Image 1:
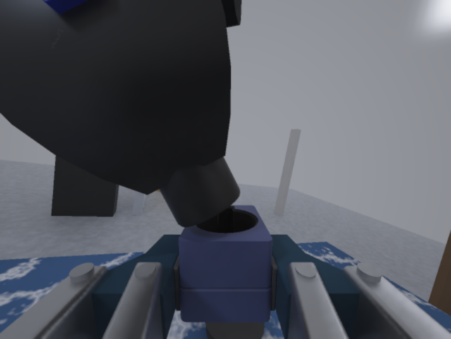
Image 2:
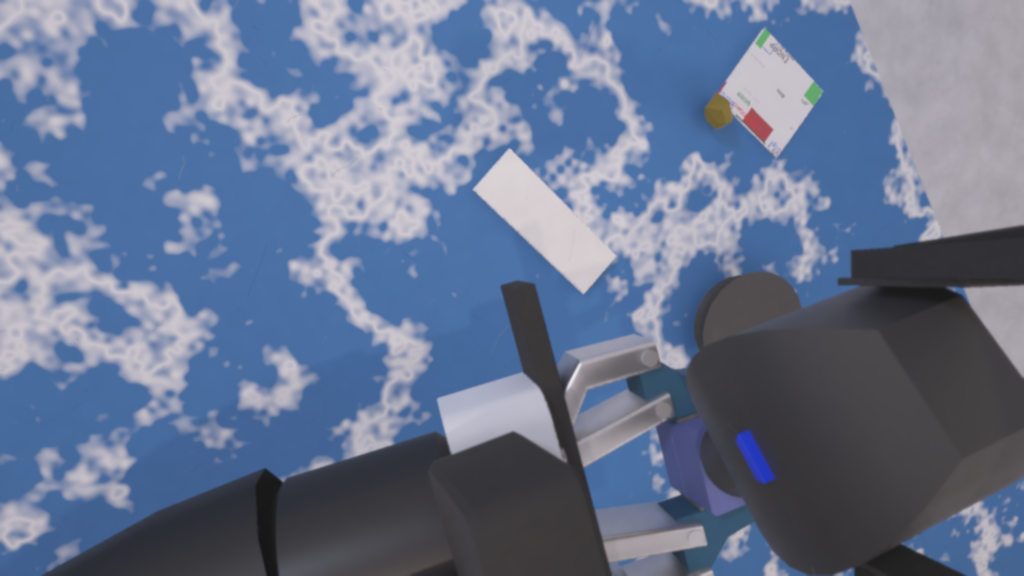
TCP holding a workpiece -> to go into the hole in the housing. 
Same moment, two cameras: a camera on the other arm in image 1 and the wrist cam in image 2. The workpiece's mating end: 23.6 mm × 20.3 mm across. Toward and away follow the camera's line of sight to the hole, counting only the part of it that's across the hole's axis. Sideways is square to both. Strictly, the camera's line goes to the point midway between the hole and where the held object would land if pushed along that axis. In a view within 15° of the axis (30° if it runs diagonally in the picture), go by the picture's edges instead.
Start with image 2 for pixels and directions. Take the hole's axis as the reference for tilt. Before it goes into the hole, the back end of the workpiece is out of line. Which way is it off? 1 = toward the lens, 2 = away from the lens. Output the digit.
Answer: 1
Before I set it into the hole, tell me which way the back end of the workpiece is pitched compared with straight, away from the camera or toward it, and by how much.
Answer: Toward the camera by 18°
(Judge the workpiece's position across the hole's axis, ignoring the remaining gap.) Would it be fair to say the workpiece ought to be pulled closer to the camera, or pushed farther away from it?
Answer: pushed
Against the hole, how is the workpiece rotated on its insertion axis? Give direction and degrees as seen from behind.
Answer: Anticlockwise 2°
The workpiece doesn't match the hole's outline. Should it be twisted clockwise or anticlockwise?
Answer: clockwise
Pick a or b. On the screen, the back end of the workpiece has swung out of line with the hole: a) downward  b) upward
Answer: b
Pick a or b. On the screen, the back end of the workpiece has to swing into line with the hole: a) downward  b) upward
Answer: a
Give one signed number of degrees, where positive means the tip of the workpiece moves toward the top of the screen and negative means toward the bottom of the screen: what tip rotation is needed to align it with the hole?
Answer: 20
